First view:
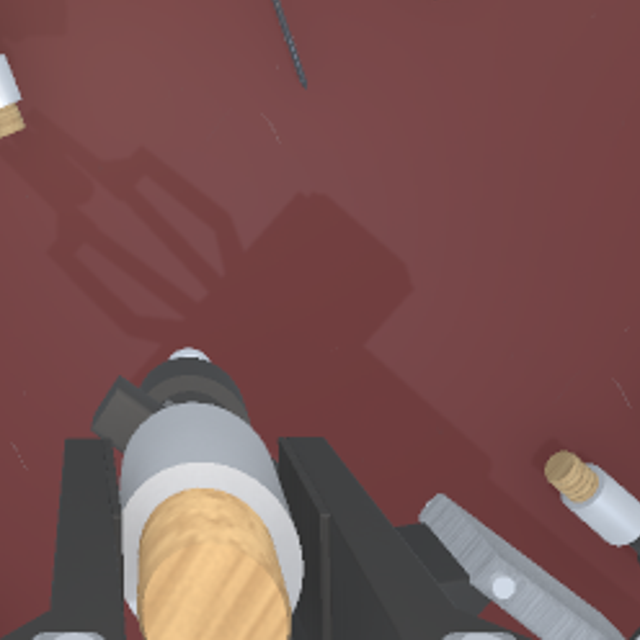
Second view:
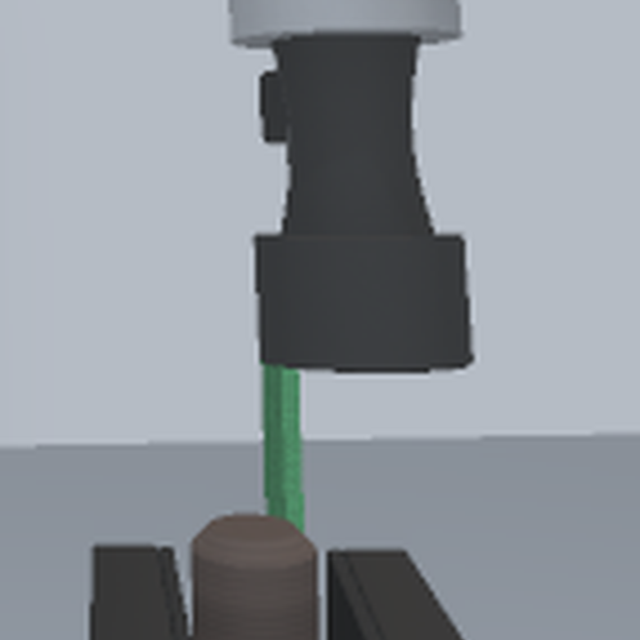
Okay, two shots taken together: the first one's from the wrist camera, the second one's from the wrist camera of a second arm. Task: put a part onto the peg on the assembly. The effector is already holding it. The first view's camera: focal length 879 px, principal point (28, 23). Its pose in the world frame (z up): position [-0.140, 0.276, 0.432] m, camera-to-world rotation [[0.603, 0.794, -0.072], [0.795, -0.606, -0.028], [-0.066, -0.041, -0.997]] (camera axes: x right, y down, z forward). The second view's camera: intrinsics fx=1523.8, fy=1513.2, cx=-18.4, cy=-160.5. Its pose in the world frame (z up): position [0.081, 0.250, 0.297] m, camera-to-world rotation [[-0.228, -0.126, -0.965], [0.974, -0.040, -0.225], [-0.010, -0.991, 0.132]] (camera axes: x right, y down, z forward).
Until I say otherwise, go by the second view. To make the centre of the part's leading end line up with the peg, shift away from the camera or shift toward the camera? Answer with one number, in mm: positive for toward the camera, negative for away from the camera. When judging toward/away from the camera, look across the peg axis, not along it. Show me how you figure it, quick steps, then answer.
The second view: leading end at (365, 362), peg at (252, 526)
The first view: leading end at (189, 412), peg at (248, 562)
Let g be the gap along the axis, d the offset away from the second view's camera, and s the offset to the right in the second view
s ≈ 10.1 mm
In the second view it looks 15.0 mm out along the axis: 0.96 g + 0.28 d - 0.01 s = 15.0
In the first view it looks -24.7 mm out along the axis: 0.49 g - 0.81 d - 0.32 s = -24.7
Solving: g = 6.8 mm, d = 30.6 mm
Final answer: 30.6
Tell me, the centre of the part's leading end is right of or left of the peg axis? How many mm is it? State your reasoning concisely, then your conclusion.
Leading end at (365, 362), peg at (252, 526)
Gap along the axis ≈ 6.9 mm
Pushed straight on, it lands at (368, 435)
Its miss has a component of 118.5 px right
Scale that way ≈ 11.76 px/mm
Offset = 118.5 / 11.76 = 10.1 mm
Final answer: 10.1 mm right
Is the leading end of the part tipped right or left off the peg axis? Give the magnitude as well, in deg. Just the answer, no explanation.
1 degree right
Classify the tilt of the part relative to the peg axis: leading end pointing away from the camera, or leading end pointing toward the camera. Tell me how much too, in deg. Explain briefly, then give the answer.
If it were straight, the part would be seen about 79° from end-on
It's seen about 84° from end-on
Its tail end leans 84 - 79 = 5° away from the camera, so its leading end points toward the camera
Final answer: 5 degrees toward
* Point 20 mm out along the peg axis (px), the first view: (269, 630)
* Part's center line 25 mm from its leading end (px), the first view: (196, 465)
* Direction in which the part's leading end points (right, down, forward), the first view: [0.14, 0.11, 0.98]
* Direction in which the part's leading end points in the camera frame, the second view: [0.01, 0.97, -0.23]
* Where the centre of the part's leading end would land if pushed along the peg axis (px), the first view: (185, 398)
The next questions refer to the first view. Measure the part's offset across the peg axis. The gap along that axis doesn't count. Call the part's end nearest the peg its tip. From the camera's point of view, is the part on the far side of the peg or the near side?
The near side
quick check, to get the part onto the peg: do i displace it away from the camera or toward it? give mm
away from the camera, 32.3 mm
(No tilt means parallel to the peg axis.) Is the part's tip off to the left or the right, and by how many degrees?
The right, 3°
